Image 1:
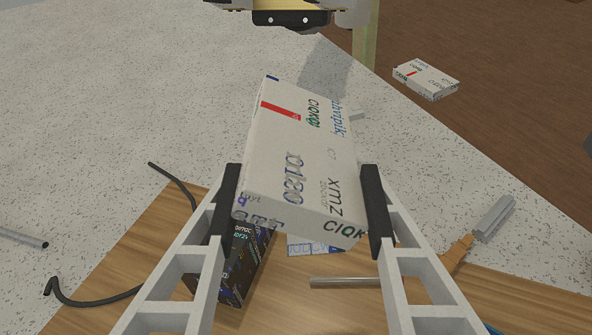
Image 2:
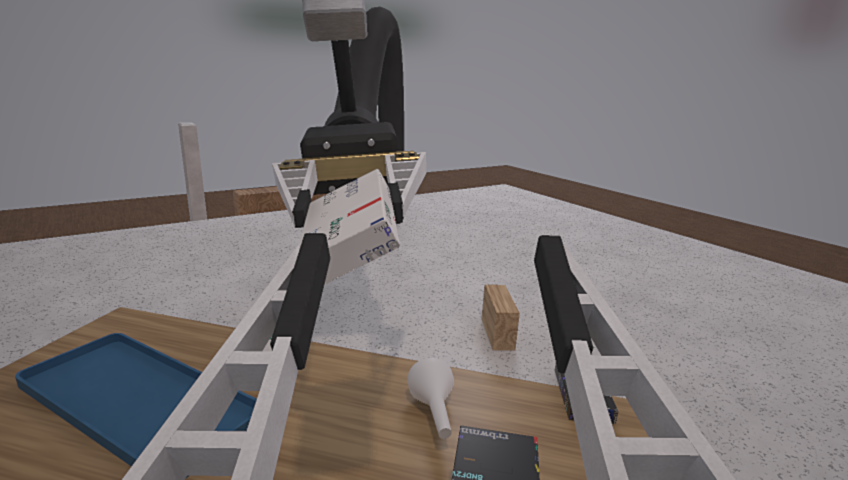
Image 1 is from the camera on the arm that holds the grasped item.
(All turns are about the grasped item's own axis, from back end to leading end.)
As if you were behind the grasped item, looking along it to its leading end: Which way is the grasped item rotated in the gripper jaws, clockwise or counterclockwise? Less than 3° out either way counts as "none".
clockwise
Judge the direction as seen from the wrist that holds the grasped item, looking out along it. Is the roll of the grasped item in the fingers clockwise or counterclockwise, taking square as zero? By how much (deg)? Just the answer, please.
clockwise, 23.3°
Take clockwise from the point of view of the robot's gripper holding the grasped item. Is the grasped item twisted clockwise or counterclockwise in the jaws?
clockwise
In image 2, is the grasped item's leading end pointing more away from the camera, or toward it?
toward
